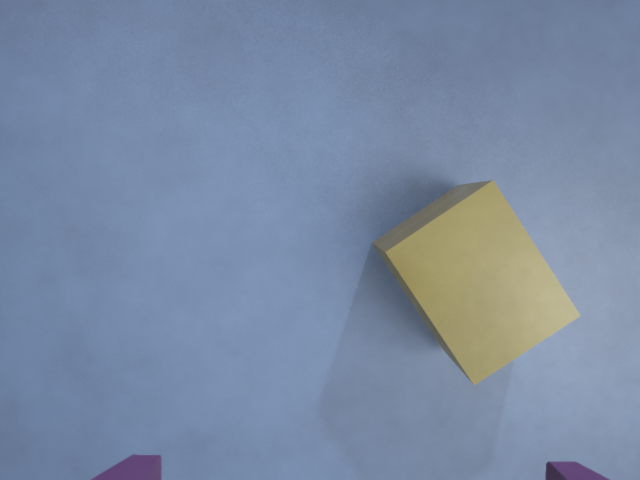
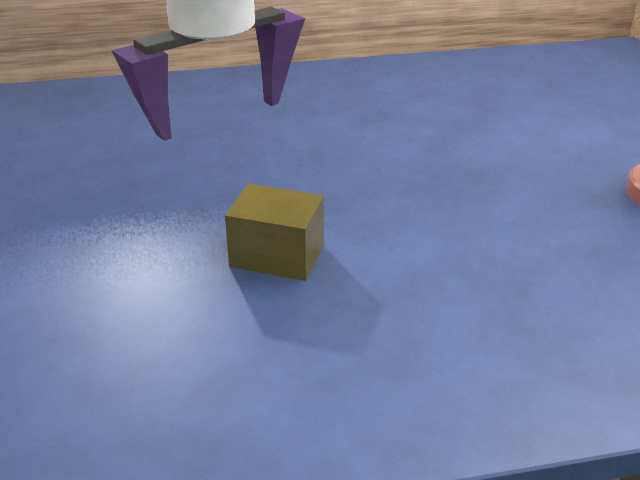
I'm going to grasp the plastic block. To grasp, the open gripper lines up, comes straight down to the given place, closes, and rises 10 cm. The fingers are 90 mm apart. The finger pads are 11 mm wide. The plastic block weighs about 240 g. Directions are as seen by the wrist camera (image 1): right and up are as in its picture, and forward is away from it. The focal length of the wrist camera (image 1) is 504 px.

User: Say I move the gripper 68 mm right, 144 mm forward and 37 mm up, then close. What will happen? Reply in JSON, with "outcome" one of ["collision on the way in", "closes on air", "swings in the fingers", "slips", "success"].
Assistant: {"outcome": "success"}

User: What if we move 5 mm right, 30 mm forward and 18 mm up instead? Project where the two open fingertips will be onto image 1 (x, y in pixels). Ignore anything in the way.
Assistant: (212, 366) and (517, 372)

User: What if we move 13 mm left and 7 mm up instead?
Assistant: (106, 445) and (490, 451)

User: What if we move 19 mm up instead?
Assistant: (161, 396) and (545, 403)
